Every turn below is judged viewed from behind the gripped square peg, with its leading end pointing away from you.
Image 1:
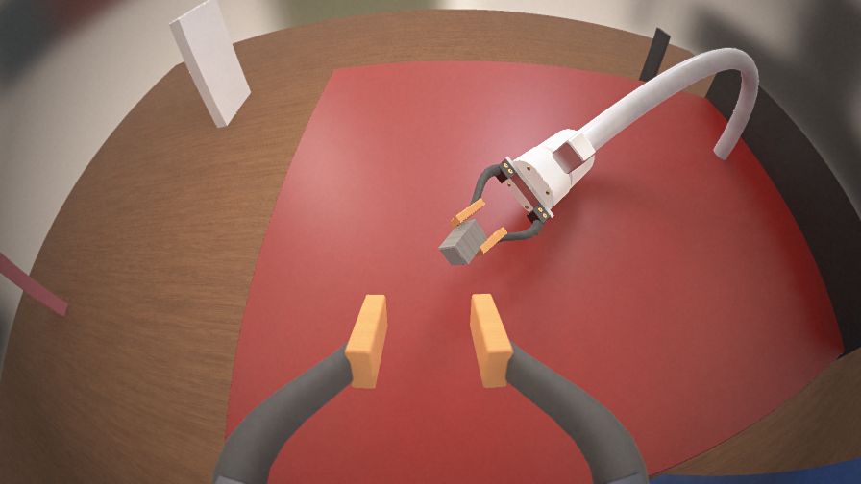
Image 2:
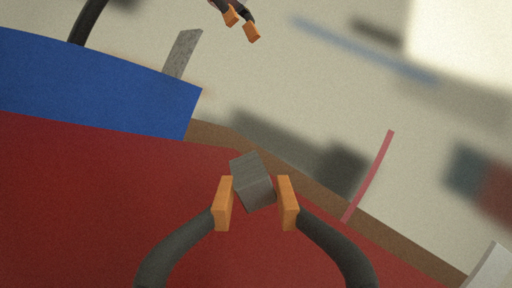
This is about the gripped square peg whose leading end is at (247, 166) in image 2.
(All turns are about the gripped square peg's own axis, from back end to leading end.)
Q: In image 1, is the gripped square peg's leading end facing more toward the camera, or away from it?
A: Toward
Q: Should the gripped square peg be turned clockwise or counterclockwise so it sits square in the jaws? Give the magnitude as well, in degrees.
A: 19 degrees clockwise
